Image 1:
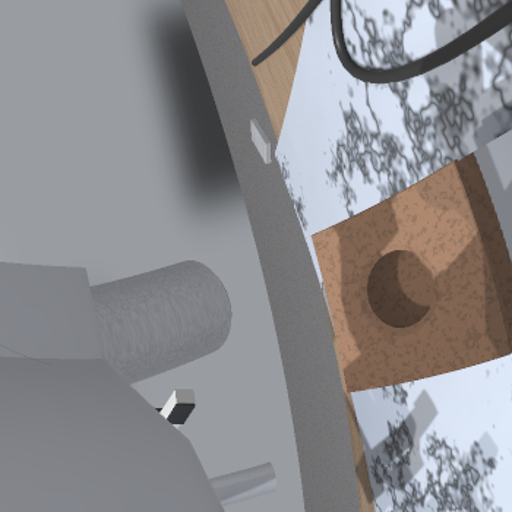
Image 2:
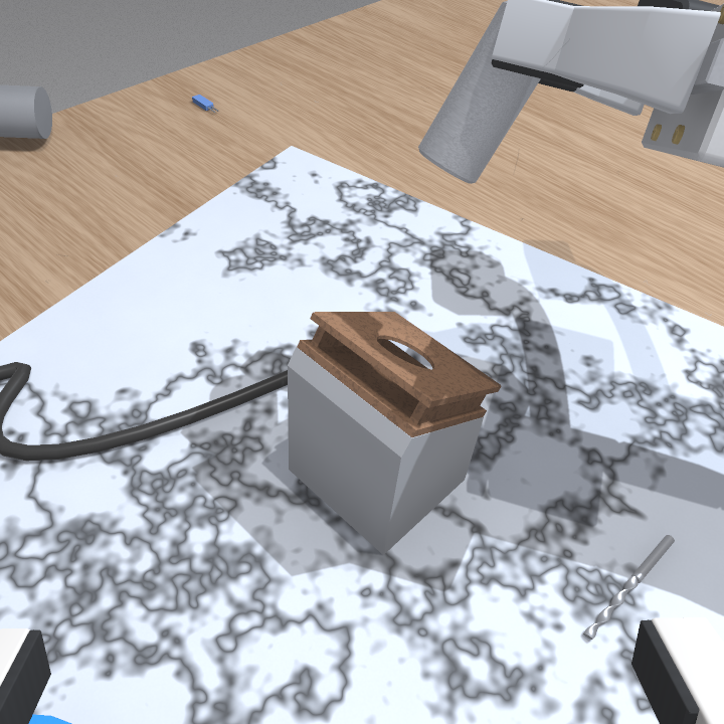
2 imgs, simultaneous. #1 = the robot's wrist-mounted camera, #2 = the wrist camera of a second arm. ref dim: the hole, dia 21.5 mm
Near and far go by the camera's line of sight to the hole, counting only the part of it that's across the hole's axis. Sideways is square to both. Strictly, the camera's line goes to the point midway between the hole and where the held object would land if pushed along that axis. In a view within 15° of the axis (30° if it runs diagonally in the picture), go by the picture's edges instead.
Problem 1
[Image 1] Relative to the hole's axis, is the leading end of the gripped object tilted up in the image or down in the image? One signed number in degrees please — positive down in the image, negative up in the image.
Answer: -5

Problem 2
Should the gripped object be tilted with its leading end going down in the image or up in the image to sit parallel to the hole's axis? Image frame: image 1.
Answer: Down

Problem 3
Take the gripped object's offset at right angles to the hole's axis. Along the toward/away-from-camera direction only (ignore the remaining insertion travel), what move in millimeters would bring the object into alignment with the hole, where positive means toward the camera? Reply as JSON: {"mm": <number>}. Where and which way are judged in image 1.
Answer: {"mm": 5.2}

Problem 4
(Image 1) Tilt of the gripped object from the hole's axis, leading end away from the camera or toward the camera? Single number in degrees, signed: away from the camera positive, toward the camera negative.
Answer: 0

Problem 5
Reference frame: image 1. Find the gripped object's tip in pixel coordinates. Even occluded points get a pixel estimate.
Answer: (199, 306)

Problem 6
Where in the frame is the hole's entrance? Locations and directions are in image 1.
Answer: (397, 291)

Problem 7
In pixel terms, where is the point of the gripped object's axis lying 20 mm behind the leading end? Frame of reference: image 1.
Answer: (114, 334)

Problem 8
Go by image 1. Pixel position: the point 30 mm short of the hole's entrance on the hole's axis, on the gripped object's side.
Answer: (325, 329)

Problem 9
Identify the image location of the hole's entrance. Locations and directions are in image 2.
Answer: (407, 348)

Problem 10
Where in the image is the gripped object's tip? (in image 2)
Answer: (445, 167)

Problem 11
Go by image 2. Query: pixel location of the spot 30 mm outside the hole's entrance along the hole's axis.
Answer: (449, 269)

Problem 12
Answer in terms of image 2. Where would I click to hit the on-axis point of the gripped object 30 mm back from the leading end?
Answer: (500, 76)

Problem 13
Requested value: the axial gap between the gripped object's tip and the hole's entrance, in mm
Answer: 57.2 mm

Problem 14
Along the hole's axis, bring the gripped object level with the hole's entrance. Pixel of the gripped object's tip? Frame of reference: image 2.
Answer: (366, 326)

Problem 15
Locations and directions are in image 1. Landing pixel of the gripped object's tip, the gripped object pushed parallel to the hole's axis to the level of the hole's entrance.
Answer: (364, 249)

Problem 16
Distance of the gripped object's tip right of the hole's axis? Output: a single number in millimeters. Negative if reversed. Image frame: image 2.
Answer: -15.6

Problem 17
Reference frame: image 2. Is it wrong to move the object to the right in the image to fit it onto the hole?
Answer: No

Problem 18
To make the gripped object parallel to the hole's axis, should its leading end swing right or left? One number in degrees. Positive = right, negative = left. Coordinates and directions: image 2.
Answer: 5
